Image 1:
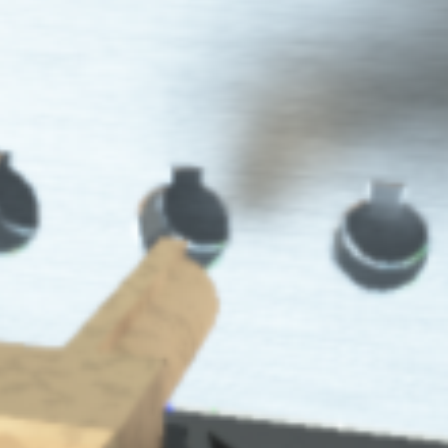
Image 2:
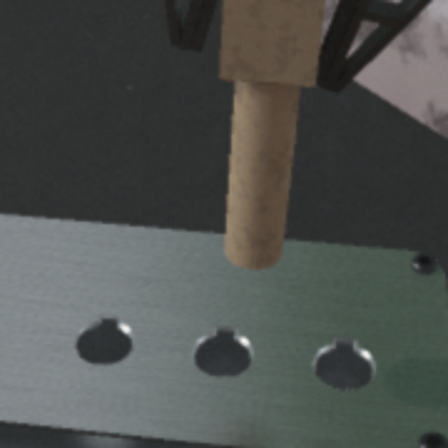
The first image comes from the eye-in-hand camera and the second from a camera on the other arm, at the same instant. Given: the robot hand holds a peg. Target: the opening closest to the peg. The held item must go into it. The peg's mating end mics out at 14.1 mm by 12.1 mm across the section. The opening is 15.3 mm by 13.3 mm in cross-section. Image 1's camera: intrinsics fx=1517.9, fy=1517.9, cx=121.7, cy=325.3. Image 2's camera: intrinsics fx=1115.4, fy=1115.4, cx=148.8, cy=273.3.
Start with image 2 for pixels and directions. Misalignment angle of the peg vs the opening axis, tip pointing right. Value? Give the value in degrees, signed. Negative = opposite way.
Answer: 0
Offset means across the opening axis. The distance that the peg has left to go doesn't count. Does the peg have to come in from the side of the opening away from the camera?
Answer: No
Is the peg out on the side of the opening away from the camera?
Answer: No
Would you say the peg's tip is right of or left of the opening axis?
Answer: right
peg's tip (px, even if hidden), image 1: [171, 301]
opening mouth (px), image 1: [182, 228]
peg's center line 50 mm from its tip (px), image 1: [67, 441]
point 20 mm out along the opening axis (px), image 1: [153, 261]
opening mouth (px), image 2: [222, 354]
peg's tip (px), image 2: [253, 252]
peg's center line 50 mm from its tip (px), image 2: [270, 48]
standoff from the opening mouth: 34.0 mm
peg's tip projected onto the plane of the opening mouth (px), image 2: [245, 360]
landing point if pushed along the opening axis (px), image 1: [218, 240]
